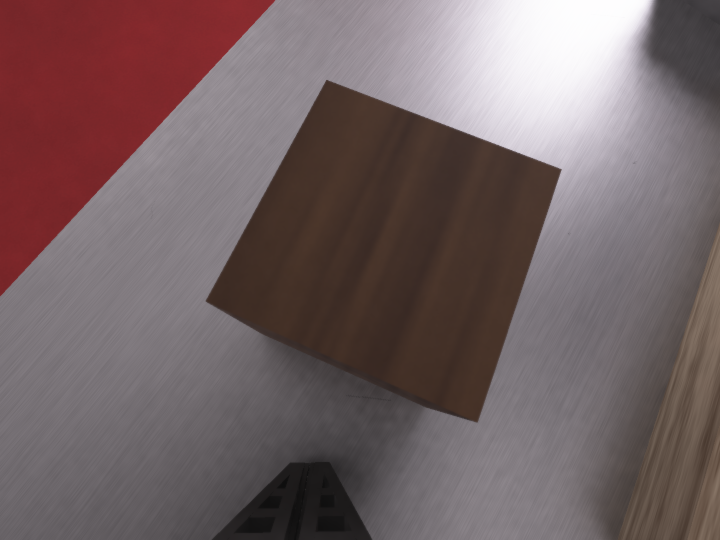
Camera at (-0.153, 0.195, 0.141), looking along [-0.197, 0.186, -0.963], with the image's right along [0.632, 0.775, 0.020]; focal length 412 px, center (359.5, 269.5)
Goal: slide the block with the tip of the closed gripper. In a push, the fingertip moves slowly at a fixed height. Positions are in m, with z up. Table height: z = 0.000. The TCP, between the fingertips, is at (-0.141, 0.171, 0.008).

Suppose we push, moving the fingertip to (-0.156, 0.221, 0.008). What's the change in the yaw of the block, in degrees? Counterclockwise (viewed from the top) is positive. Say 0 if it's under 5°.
24
